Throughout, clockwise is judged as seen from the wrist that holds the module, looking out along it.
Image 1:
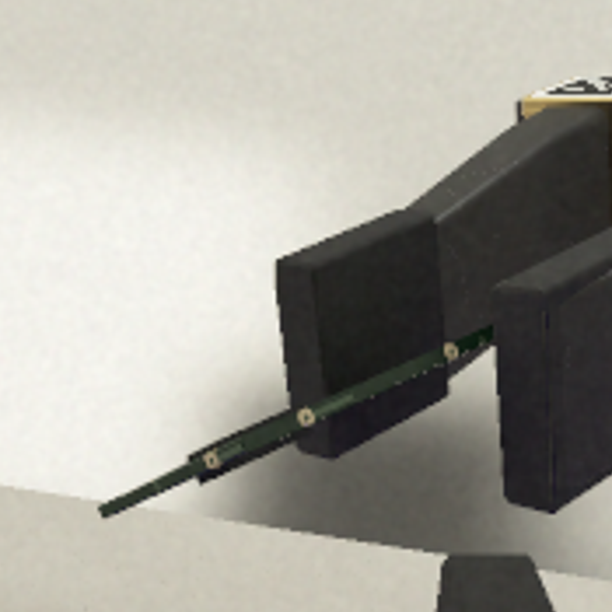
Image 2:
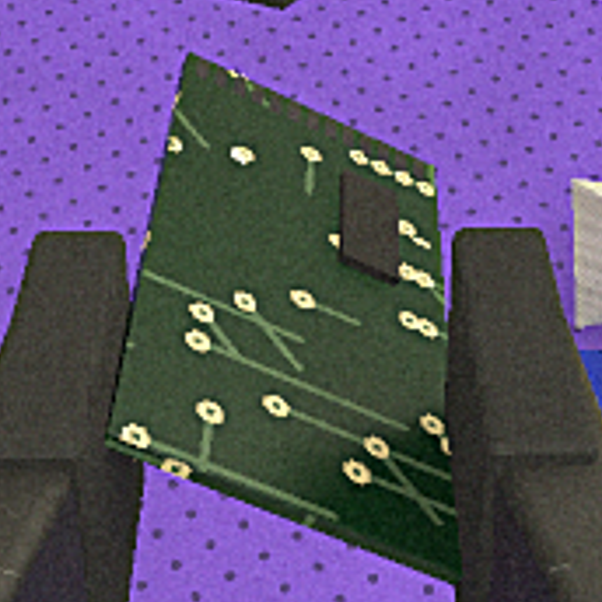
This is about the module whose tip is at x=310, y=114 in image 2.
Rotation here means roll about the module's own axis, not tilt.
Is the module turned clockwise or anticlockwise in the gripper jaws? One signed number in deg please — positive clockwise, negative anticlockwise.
28
